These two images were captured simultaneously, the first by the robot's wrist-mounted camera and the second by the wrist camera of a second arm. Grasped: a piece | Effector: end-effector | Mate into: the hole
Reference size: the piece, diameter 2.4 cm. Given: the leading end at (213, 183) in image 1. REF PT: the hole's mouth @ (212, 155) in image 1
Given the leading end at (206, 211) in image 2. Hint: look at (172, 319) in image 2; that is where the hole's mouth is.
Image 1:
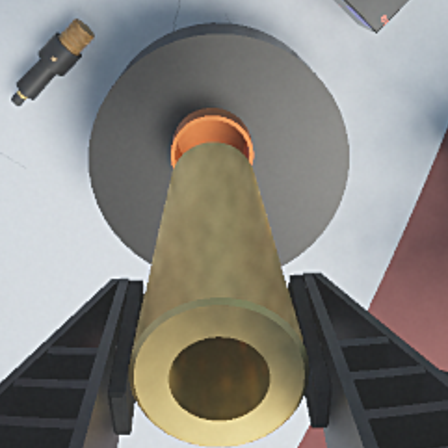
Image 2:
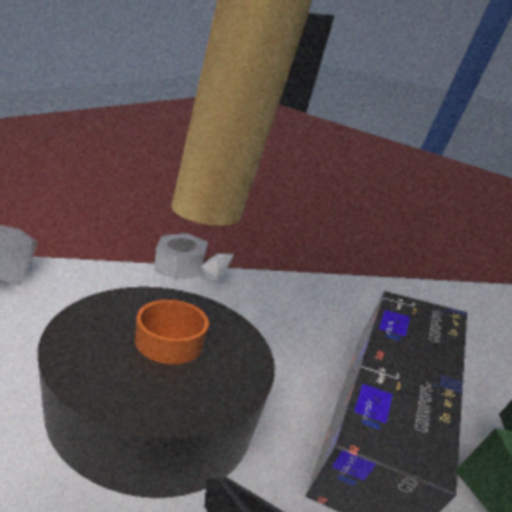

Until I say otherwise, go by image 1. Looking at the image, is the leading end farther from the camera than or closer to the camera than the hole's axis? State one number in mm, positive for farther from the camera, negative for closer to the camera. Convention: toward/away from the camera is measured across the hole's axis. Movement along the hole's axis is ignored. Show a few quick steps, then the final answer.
Image 1: leading end at (213, 183), hole at (212, 155)
Image 2: leading end at (206, 211), hole at (172, 319)
Let g be the gap along the axis, d the offset away from image 1's camera, and s the offset to the right in image 1
s ≈ 0.0 mm
In image 1 it looks 7.8 mm out along the axis: 0.31 g + 0.95 d = 7.8
In image 2 it looks 38.3 mm out along the axis: 0.82 g - 0.24 d - 0.52 s = 38.3
Solving: g = 44.8 mm, d = -6.4 mm
So: -6.4
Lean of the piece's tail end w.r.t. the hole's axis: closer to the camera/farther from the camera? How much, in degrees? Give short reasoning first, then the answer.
If it were straight, the piece would be seen about 20° from end-on
It's seen about 15° from end-on
Its tail end leans 20 - 15 = 5° closer to the camera, so its leading end points farther from the camera
So: 5° closer
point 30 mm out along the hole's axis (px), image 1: (213, 185)
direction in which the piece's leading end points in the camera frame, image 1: [-0.03, -0.17, 0.98]
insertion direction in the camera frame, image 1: [-0.03, -0.27, 0.96]
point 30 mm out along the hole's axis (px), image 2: (182, 252)
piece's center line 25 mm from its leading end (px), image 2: (227, 130)
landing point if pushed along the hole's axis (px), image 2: (186, 317)
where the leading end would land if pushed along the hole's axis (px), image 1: (211, 138)
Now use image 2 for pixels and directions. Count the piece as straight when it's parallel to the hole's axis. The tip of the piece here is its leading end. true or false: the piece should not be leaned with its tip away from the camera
false
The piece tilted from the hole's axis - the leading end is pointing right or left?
left
